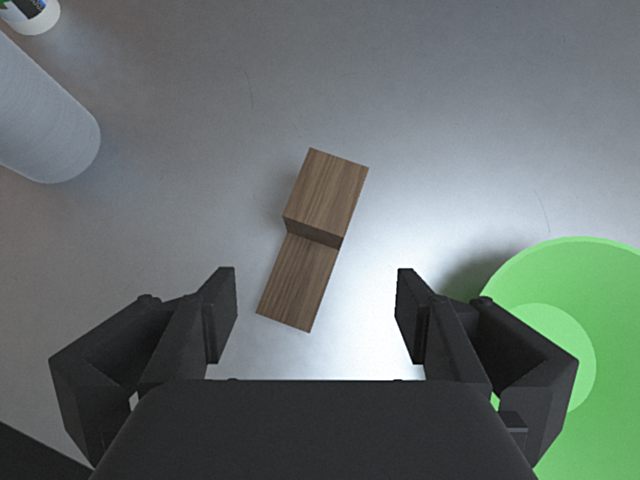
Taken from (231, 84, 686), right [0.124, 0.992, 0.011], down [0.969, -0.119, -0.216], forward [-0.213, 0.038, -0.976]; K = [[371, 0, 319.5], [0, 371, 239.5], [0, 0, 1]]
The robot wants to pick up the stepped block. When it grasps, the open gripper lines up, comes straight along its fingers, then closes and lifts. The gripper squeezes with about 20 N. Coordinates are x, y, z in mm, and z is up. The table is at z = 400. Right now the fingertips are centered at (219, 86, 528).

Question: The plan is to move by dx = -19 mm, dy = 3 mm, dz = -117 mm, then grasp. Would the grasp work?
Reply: No.

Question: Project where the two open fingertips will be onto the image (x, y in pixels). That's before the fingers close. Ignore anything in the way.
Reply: (271, 278) and (361, 278)

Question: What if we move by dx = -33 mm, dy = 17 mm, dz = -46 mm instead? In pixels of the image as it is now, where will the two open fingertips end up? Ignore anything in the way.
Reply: (279, 235) and (398, 236)

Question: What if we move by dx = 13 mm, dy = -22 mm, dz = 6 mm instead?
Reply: (179, 330) and (348, 330)

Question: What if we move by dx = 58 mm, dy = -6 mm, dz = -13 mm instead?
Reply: (240, 433) and (398, 433)

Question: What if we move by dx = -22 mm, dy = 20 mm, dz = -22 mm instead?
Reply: (282, 245) and (417, 246)

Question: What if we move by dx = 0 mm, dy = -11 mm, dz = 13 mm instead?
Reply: (200, 293) and (372, 294)

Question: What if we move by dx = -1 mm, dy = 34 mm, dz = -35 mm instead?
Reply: (316, 287) and (444, 287)

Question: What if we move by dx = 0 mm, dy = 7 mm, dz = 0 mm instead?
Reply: (253, 290) and (411, 290)

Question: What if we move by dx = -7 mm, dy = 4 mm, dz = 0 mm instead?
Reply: (244, 274) and (401, 275)
